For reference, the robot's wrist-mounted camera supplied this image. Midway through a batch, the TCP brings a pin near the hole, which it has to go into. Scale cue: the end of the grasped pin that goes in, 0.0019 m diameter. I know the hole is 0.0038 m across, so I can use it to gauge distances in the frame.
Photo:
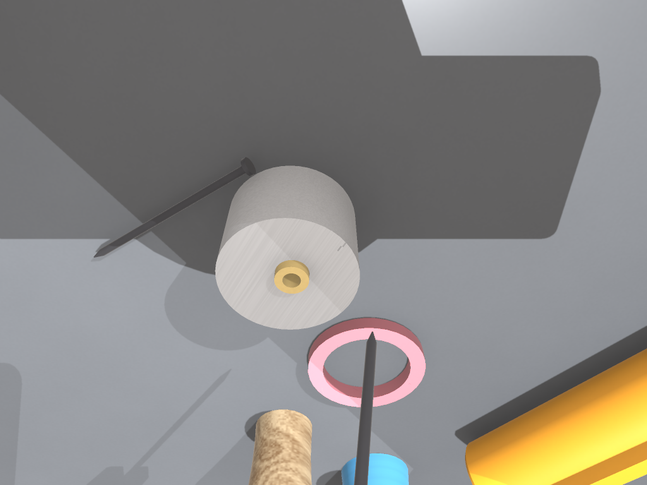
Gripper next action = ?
Swing the pin's back end 7 deg to the right, pivoting on its leading end. Move the pin 15 mm to the left. Then guide it straight in.
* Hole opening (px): (291, 280)
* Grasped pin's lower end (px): (372, 331)
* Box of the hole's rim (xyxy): [282, 273, 300, 287]
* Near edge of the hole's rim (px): (291, 273)
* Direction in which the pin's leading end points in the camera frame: [0.13, -0.60, 0.79]
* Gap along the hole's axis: 15 mm
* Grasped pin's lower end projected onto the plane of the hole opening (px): (367, 278)
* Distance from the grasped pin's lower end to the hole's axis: 15 mm
